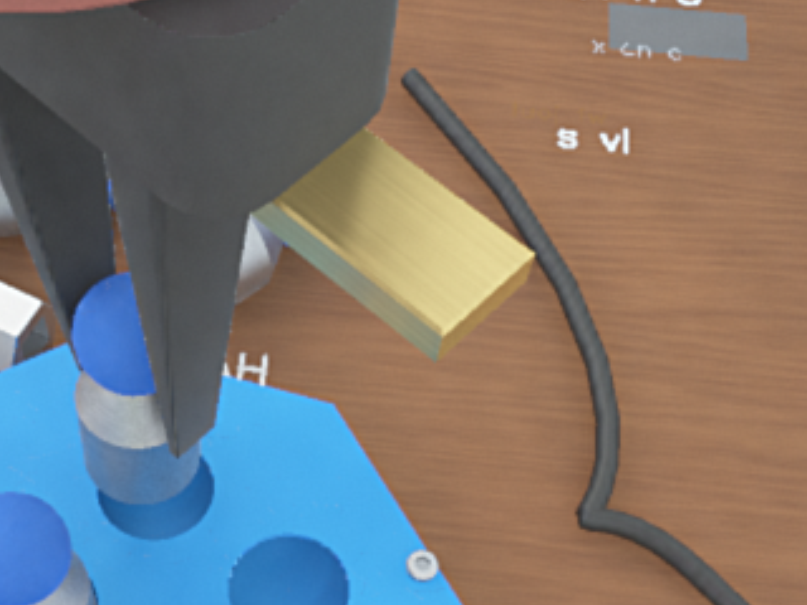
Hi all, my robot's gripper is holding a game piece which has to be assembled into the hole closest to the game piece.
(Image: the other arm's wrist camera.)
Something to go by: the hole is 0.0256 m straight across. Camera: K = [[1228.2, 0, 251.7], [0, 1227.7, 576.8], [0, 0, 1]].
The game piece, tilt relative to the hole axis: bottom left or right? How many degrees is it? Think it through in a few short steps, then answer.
Bottom at (142, 454)
50 mm back along its center line: (131, 308)
If it were straight, that would be at (120, 313)
The difference has a component of 11.7 px right
At about 5.77 px/mm, that's 11.7 / 5.77 = 2.0 mm
Its upper end leans asin(2.0 / 50) = 2° that way, so its bottom points left
So: left, 2°
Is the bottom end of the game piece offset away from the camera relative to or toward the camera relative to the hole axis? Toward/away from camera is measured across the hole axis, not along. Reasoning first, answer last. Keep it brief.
Bottom at (142, 454), hole at (155, 487)
Gap along the axis ≈ 9.7 mm
Pushed straight in, it lands at (145, 476)
Its miss has a component of 11.8 px away from the camera
Scale that way ≈ 4.06 px/mm
Offset = 11.8 / 4.06 = 2.9 mm
So: away
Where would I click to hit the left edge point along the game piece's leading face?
(86, 461)
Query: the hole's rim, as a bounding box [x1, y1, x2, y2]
[97, 436, 214, 540]
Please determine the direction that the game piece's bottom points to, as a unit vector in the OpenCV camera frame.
[-0.04, 0.42, 0.91]
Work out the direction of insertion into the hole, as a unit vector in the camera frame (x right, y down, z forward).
[-0.01, 0.40, 0.92]
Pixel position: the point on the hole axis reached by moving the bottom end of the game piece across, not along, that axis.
(152, 465)
